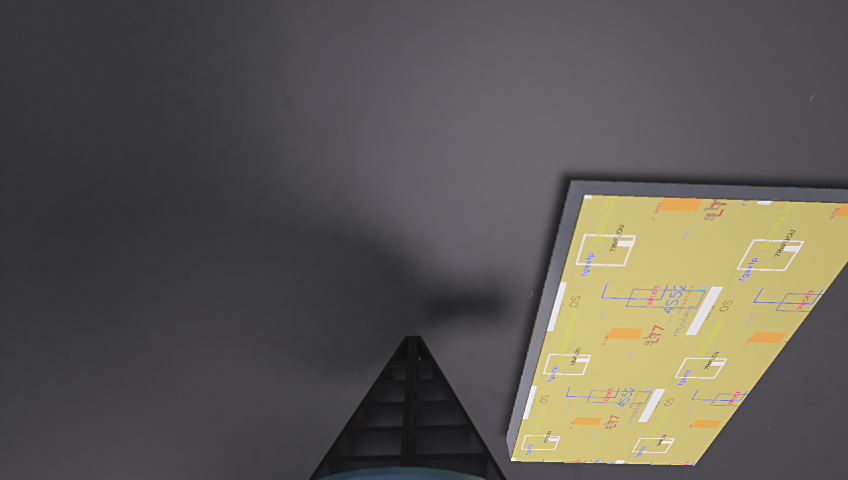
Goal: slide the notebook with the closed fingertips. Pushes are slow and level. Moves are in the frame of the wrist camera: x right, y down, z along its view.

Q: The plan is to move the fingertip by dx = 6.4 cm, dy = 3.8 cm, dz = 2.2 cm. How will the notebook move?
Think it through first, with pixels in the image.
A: The push goes from (413, 345) to (559, 417).
In the image, it goes mostly right.
The center of mass is at (645, 352).
The push's line passes below the center of mass.
Pushing right, below the center of mass, turns it counterclockwise.
Answer: It slides, and turns counterclockwise by about 15° (seen from above).

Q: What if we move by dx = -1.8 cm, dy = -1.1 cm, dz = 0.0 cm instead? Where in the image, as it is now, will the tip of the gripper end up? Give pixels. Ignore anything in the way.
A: (367, 315)

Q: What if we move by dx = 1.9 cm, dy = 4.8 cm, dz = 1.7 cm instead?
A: (460, 445)

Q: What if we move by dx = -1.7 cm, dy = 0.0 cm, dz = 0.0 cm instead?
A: (368, 345)
